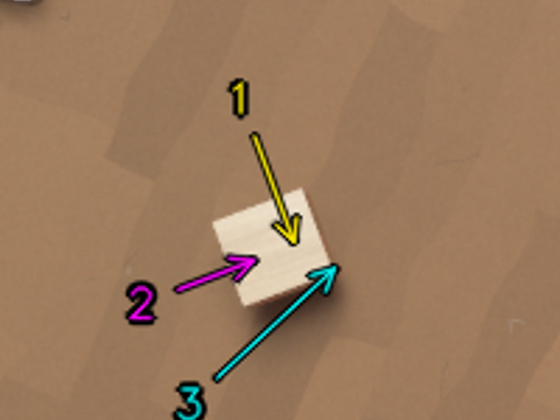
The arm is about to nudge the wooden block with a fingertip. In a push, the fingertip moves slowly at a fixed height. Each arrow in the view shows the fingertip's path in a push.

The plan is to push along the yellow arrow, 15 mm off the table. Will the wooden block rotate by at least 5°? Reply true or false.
true
